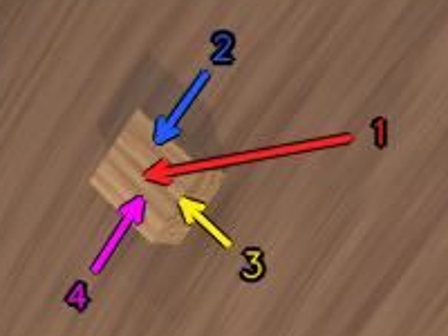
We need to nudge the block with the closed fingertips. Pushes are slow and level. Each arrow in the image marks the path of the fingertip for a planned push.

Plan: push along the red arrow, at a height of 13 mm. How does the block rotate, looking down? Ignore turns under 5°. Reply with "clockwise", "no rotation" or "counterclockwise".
clockwise
